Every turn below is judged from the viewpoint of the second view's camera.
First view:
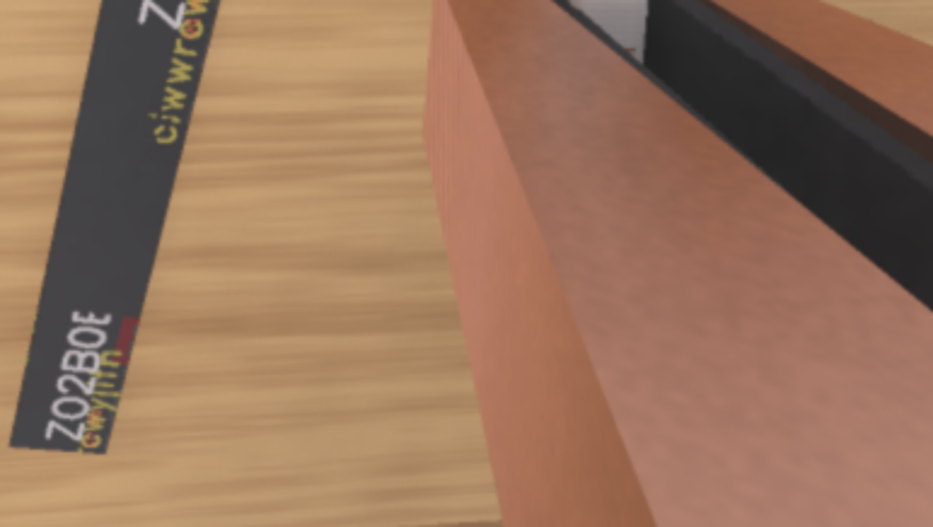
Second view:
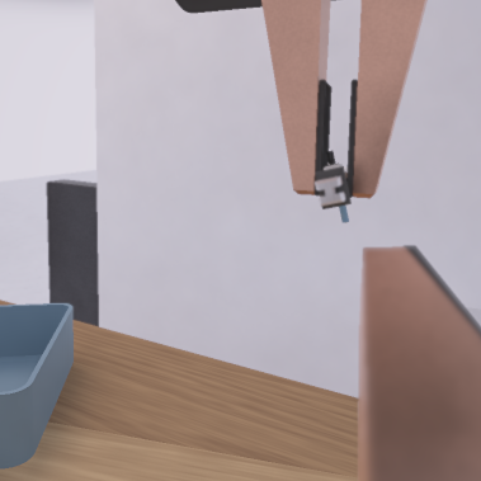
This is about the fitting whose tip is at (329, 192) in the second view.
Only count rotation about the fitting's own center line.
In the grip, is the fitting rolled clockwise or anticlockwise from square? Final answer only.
anticlockwise
